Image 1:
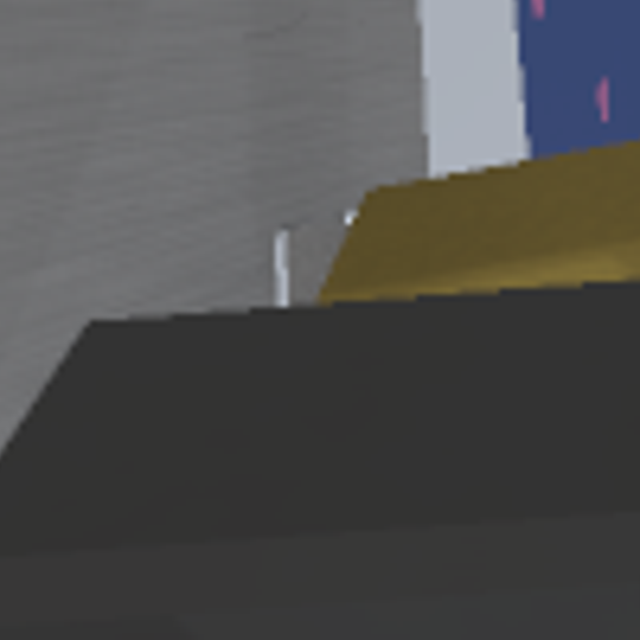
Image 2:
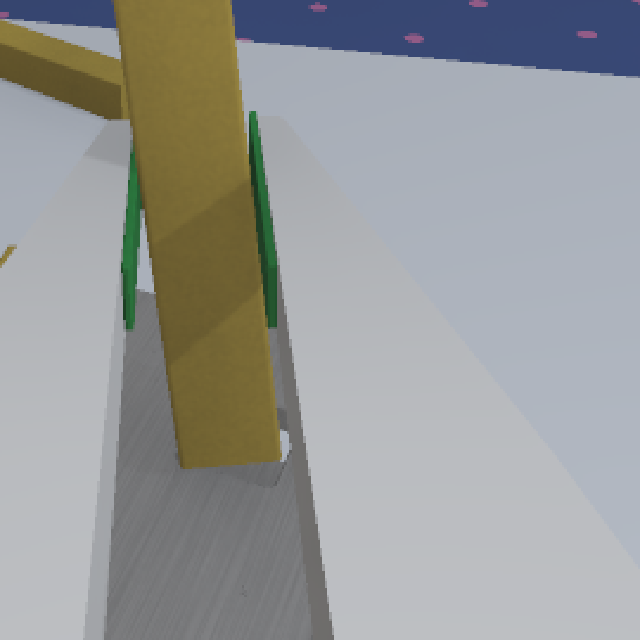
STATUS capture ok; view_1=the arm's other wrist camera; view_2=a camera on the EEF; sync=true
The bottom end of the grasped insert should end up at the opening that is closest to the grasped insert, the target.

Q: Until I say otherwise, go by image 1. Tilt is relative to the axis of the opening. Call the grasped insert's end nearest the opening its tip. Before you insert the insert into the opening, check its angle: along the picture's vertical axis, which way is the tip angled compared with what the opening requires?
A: Down
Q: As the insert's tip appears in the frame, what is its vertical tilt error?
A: Tip tilted down
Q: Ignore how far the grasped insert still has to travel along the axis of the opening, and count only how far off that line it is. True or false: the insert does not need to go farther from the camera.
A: False
